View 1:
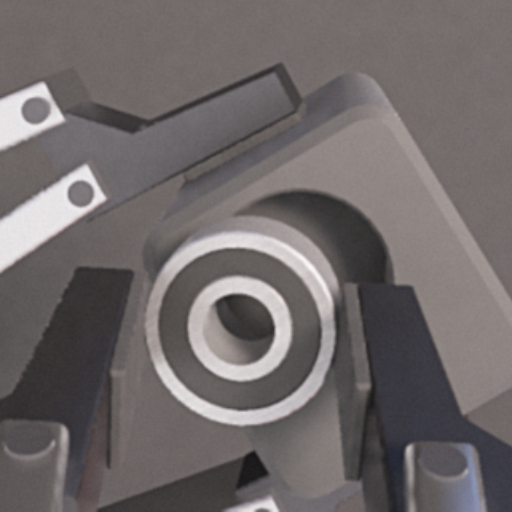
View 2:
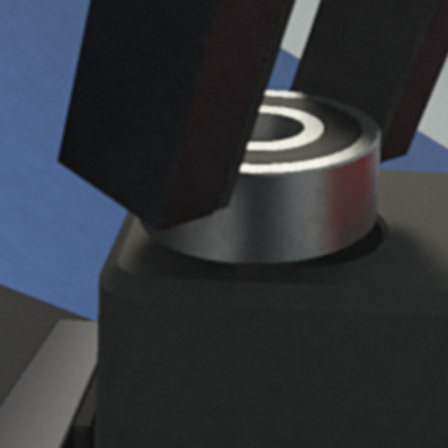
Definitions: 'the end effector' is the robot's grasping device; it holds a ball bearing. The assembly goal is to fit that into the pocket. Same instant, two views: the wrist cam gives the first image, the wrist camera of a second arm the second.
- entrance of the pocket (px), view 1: (299, 281)
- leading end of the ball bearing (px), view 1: (249, 306)
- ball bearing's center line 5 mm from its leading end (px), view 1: (244, 318)
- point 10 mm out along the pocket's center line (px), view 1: (298, 304)
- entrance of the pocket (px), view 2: (272, 221)
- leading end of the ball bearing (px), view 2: (258, 208)
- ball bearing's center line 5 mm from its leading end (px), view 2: (259, 163)
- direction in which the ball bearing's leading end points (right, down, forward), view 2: [-0.03, 0.95, 0.30]
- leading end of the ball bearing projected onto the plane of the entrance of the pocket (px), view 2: (256, 244)
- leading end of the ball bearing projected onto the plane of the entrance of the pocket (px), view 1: (251, 297)
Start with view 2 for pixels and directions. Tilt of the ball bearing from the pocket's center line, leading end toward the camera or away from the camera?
away
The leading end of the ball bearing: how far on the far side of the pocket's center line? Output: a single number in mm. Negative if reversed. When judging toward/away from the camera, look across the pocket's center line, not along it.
-7
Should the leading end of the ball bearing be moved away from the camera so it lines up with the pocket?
yes
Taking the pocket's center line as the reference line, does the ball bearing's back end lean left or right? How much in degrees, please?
left, 3 deg
